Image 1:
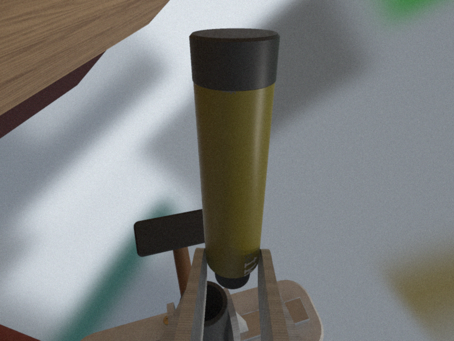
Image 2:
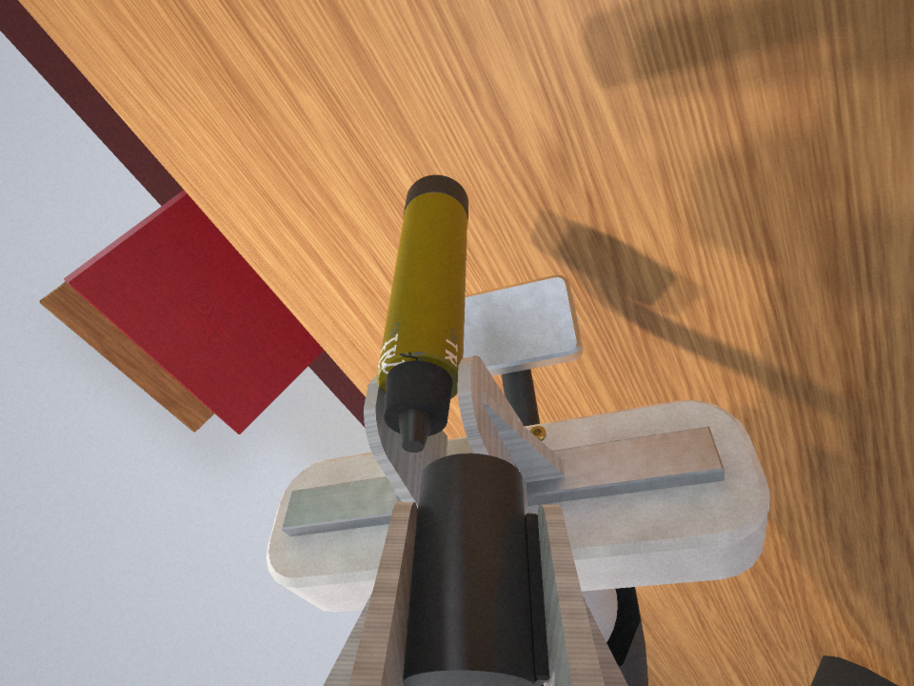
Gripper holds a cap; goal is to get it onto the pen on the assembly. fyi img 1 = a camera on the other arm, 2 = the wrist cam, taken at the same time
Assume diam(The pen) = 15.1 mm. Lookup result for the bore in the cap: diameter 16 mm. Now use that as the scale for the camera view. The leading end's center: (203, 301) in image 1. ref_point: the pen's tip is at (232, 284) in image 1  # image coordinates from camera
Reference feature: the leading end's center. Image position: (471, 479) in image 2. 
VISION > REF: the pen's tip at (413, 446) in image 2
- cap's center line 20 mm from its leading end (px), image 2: (469, 586)
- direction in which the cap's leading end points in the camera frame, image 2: [0.03, -0.73, 0.68]
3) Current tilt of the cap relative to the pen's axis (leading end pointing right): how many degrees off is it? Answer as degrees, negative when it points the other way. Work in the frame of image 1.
0.0
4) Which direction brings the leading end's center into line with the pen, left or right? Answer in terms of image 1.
right
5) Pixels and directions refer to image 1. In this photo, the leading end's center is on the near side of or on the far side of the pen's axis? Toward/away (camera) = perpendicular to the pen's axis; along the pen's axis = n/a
near side
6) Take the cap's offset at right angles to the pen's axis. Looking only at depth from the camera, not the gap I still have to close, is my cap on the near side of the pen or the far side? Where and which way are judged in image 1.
It's on the near side.
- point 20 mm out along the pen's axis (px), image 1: (231, 311)
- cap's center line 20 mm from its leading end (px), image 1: (205, 327)
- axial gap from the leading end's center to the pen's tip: 8 mm
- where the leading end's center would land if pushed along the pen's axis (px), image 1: (202, 290)
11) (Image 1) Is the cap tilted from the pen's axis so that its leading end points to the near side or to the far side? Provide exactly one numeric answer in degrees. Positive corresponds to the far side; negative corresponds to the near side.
0.0
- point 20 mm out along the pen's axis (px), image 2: (403, 542)
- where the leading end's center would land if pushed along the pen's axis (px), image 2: (471, 446)
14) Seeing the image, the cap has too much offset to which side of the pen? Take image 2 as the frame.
The right
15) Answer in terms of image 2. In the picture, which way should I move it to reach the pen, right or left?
left
